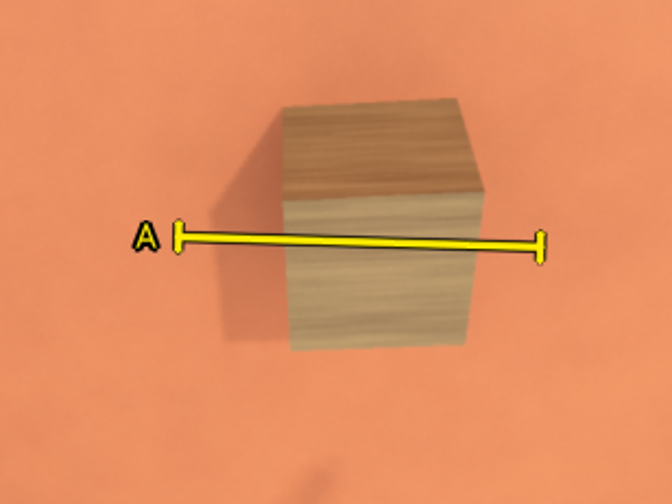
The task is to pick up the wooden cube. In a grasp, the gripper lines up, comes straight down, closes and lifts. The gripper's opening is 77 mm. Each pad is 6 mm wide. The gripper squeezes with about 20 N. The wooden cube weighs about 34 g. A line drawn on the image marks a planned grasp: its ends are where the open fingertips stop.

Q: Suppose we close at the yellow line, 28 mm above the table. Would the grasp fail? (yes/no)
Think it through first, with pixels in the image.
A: Open fingertips: (178, 236) and (540, 247)
Way in: clear.
The fingers overlap it by 11 mm from their tips.
Width at the pads: 38 mm
Once gripped, the pads press on it about 5° from head-on.
Weight: about 34 g
Center of mass: (373, 225), 1 mm horizontally from the middle of where it's gripped
The pads can hold that.
Answer: no
